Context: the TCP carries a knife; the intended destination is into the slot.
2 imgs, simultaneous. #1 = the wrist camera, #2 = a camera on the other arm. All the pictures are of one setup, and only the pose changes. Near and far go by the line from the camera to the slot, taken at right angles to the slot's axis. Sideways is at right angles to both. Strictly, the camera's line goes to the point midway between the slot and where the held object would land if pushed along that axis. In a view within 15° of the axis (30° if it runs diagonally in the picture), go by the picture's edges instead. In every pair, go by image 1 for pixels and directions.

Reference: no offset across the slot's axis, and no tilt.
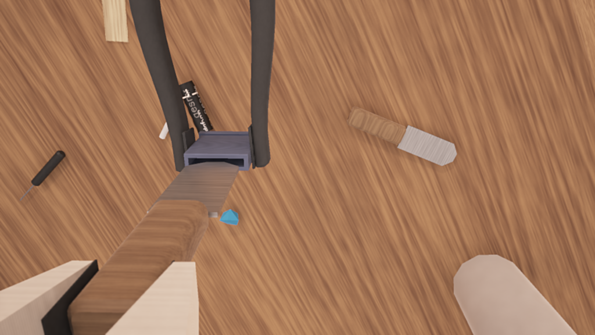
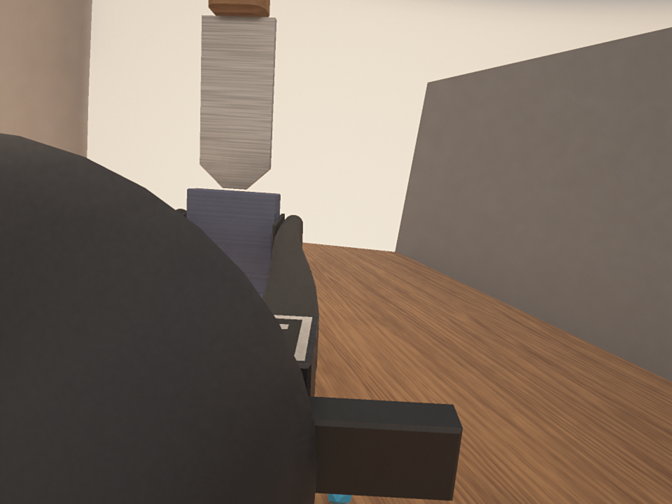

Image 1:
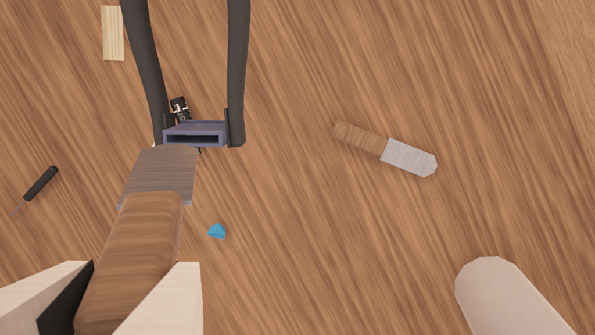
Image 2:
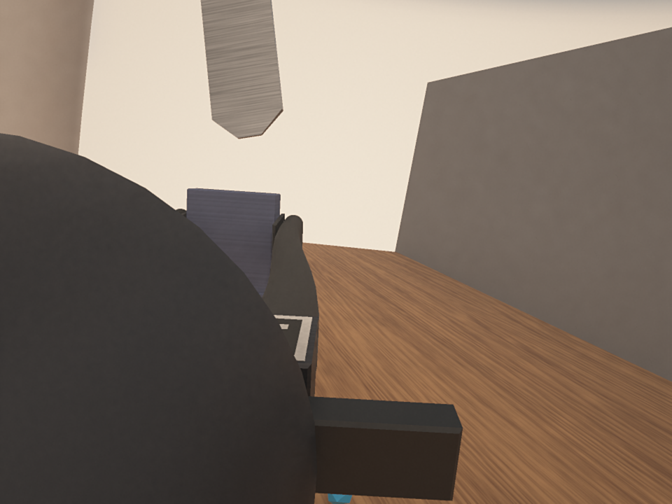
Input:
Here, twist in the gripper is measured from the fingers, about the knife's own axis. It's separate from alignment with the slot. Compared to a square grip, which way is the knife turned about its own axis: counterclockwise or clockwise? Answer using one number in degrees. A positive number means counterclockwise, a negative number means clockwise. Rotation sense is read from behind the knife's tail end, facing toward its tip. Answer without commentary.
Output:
-2
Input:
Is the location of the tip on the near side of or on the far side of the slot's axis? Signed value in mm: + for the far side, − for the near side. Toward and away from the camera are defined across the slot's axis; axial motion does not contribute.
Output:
4.5
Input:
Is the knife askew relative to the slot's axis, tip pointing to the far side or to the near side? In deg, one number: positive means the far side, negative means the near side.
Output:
4

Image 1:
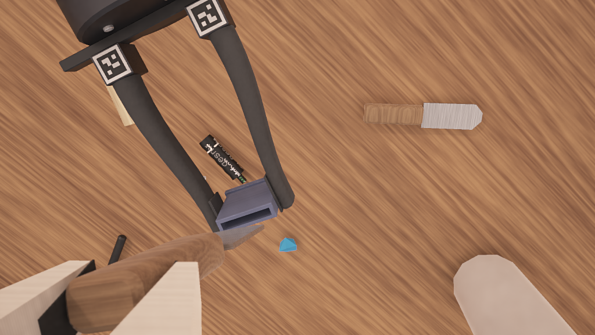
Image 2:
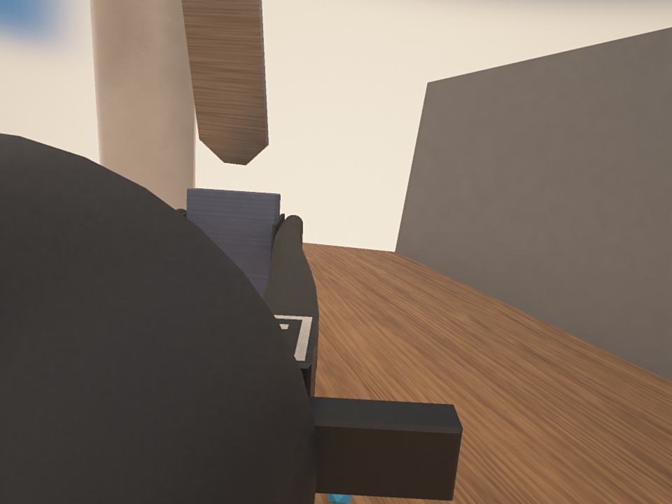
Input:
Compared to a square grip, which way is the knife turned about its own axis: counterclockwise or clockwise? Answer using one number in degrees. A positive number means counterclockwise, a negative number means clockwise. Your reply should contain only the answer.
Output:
11
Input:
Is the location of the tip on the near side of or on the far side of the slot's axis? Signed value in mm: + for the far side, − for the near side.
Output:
0.1
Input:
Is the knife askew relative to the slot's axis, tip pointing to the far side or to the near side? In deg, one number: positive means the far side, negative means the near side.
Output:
17

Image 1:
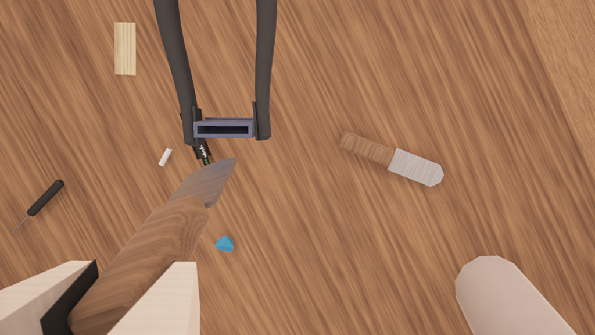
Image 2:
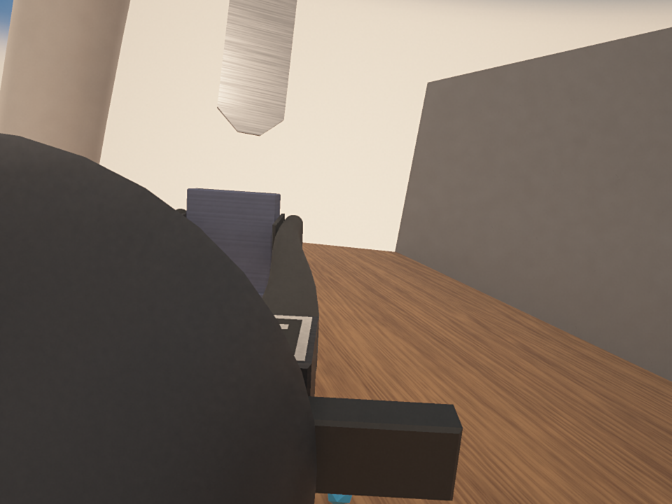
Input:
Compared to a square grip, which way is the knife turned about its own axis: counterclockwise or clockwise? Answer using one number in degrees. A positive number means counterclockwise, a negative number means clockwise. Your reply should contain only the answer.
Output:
22
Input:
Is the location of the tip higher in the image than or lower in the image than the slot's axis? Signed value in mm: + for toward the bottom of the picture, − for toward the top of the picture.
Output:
15.6
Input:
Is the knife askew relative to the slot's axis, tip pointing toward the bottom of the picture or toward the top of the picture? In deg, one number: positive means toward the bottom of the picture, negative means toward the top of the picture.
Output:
-11

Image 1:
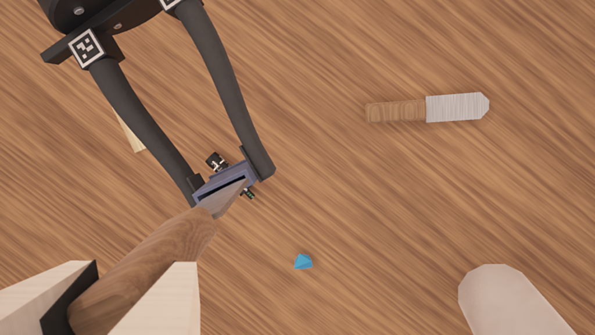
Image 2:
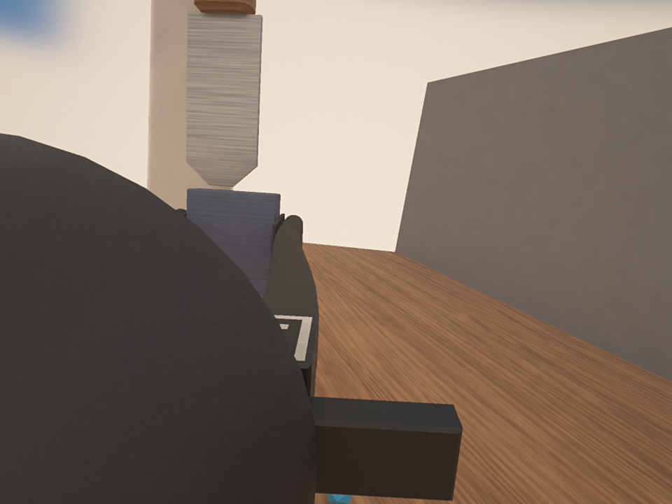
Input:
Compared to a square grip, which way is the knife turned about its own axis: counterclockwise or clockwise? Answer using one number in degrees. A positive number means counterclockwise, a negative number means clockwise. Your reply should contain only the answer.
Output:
27
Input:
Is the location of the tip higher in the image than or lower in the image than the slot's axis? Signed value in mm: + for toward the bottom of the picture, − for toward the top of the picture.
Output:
-2.4
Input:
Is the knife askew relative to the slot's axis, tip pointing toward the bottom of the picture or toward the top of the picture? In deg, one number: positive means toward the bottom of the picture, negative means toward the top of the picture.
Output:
0

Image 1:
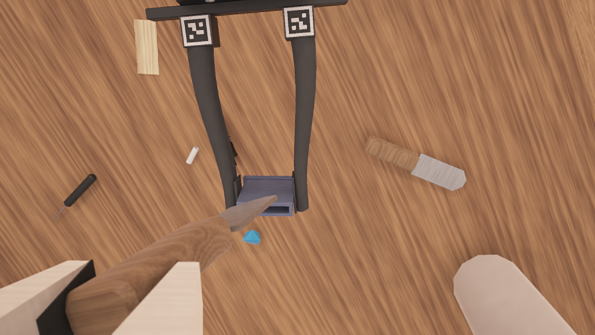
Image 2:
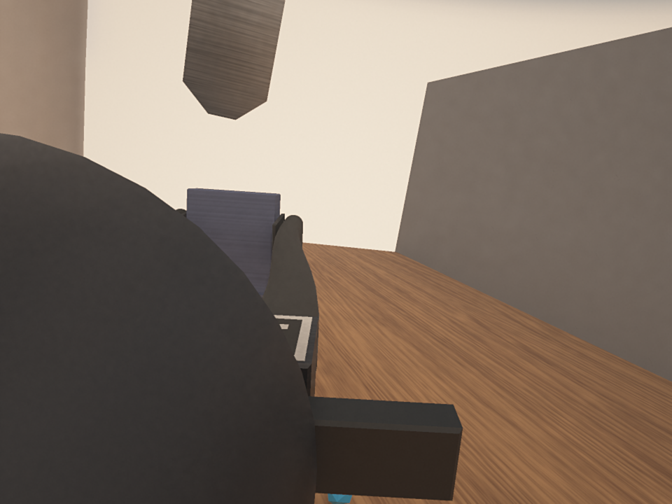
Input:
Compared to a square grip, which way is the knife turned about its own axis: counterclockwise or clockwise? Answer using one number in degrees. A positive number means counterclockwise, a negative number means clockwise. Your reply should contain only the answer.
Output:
18
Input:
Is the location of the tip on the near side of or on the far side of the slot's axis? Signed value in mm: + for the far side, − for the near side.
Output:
-16.2
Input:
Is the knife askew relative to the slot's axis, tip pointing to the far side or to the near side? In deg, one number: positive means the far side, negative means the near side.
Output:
8
